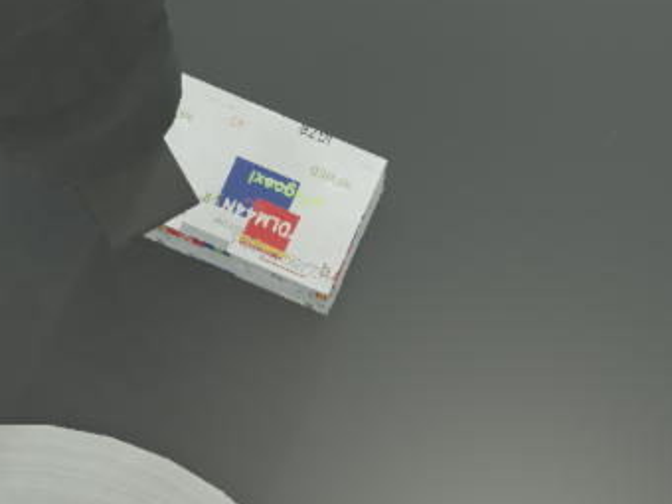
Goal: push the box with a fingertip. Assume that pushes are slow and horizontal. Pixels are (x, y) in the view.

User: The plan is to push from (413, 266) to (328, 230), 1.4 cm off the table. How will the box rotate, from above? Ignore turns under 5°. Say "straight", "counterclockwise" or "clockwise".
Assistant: straight
